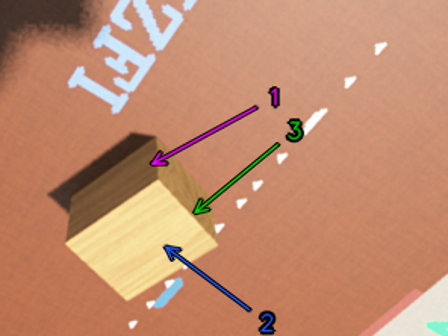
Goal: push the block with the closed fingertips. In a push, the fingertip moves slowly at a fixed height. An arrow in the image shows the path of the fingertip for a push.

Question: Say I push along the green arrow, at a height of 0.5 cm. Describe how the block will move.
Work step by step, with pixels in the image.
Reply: The push goes from (277, 144) to (195, 212).
In the image, it goes mostly left.
The center of mass is at (141, 219). Projected to the push's height, it's at (141, 206).
The push's line passes below the center of mass.
Pushing left, below the center of mass, turns it clockwise.
Answer: It slides, and turns clockwise by about 20° (seen from above).
